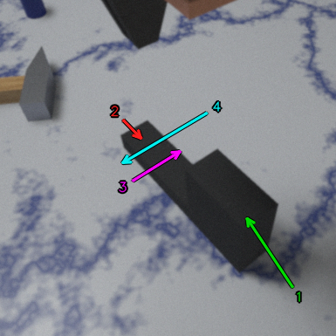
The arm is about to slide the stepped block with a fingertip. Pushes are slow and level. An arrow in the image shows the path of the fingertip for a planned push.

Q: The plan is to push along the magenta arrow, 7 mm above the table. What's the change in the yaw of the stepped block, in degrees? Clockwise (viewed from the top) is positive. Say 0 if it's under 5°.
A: 37
